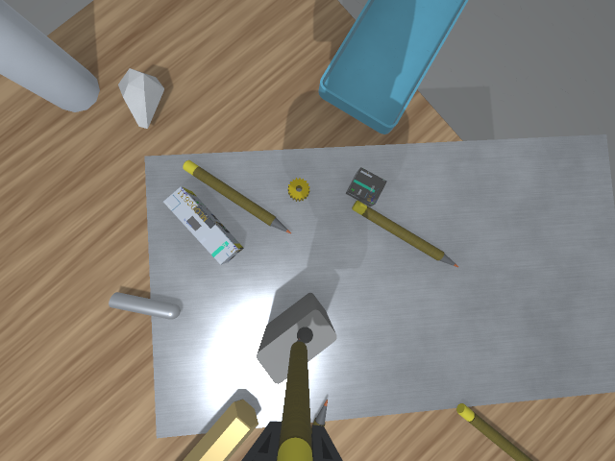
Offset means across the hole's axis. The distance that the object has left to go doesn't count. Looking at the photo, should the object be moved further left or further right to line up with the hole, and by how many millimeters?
Further right, 5 mm

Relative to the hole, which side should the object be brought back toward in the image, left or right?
Right

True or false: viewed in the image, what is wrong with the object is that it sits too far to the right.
False

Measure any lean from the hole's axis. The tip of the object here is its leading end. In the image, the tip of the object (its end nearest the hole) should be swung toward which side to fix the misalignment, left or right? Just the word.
left

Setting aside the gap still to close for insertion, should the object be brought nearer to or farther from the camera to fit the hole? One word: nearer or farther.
nearer

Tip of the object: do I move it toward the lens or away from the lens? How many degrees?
Toward the lens, 2.4°

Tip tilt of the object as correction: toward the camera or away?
As correction, the tip should be tilted 2.4° toward the camera.
